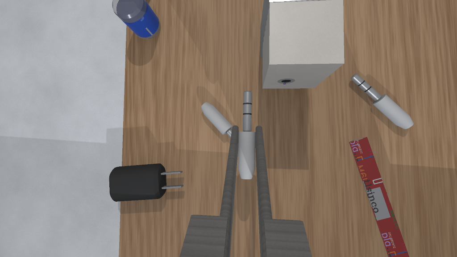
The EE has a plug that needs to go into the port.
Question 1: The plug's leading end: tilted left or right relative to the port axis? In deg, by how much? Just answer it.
0.0°
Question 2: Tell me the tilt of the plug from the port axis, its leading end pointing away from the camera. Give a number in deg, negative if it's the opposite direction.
0.0
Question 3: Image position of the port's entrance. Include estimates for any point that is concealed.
(286, 81)
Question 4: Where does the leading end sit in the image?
(247, 91)
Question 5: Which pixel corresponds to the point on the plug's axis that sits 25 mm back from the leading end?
(247, 125)
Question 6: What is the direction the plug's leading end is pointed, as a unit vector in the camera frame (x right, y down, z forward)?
[0.02, -1.00, 0.07]
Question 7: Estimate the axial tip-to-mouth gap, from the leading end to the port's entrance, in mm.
7
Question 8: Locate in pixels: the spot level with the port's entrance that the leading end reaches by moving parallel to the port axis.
(247, 81)
